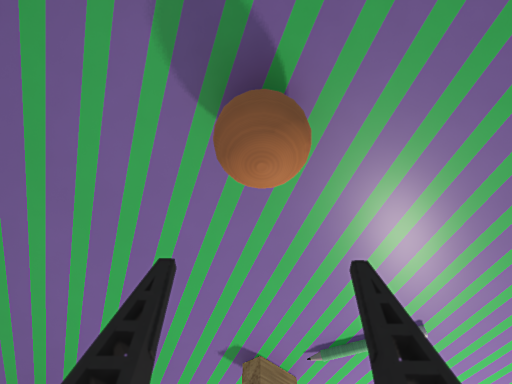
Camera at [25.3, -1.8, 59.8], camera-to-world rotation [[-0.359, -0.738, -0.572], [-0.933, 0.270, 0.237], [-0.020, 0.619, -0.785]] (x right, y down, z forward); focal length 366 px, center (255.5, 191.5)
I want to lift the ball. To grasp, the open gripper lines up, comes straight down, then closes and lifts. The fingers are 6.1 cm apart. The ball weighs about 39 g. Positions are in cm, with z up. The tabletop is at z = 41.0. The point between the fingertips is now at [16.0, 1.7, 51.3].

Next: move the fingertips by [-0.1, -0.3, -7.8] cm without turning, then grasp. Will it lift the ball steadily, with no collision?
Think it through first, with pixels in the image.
Open fingertips: [211, 145] and [329, 146]
Their height above the table: 2.5 cm
Way in: clear.
The fingers overlap it by 2.5 cm from their tips.
Width at the pads: 4.9 cm
Once gripped, the pads press on it about 10° from head-on.
Weight: about 39 g
Center of mass: [262, 139], 0.4 cm horizontally from the middle of where it's gripped
The pads can hold that.
Answer: Yes

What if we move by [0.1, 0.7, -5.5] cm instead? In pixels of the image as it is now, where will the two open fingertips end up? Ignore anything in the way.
[184, 176] and [314, 176]

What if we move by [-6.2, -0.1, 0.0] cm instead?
[245, 349] and [382, 351]
